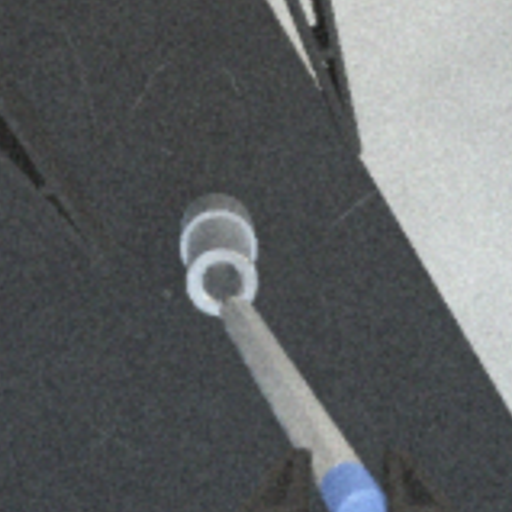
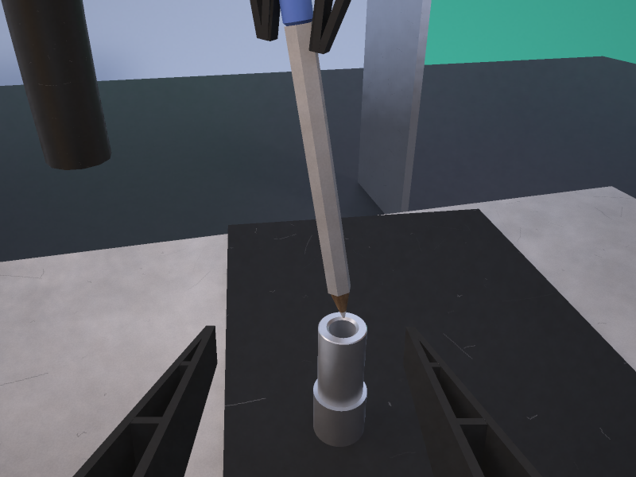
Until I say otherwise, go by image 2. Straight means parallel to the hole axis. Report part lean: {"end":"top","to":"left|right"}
{"end":"top","to":"left"}
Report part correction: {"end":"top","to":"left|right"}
{"end":"top","to":"right"}
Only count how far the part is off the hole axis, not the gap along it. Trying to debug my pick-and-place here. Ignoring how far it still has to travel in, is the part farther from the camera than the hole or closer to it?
Farther
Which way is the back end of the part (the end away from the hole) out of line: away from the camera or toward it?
Away from the camera
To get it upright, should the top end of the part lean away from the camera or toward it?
toward
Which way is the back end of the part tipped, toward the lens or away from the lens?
Away from the lens
